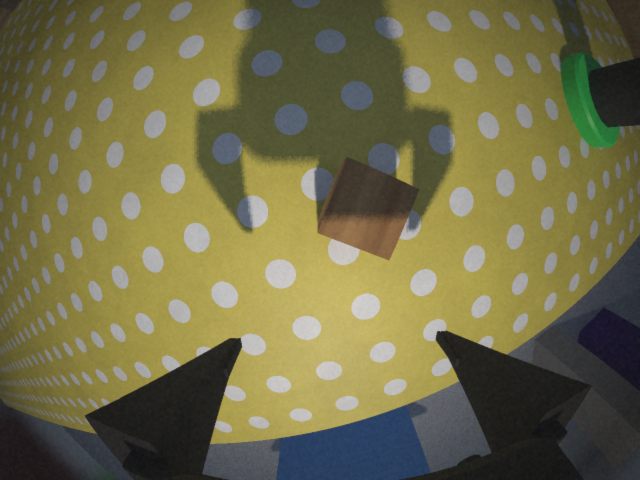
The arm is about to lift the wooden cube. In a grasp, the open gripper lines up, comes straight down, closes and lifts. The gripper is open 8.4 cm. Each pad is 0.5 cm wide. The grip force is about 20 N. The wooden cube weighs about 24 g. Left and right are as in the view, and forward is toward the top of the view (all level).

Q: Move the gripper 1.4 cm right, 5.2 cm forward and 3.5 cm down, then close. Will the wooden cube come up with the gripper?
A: Yes.

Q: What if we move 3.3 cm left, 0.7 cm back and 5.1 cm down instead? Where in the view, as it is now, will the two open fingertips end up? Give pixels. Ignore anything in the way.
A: [215, 302] and [349, 303]

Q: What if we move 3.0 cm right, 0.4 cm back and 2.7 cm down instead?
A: [313, 320] and [461, 310]

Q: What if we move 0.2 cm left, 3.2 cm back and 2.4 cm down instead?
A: [257, 363] and [406, 359]

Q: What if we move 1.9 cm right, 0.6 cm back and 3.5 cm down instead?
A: [293, 316] and [439, 308]

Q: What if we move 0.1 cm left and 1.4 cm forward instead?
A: [235, 313] and [440, 307]

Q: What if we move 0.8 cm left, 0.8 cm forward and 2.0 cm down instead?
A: [234, 304] and [407, 301]

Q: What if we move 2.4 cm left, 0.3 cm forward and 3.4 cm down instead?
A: [216, 300] and [370, 300]

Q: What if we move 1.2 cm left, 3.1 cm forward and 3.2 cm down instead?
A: [229, 251] and [397, 249]
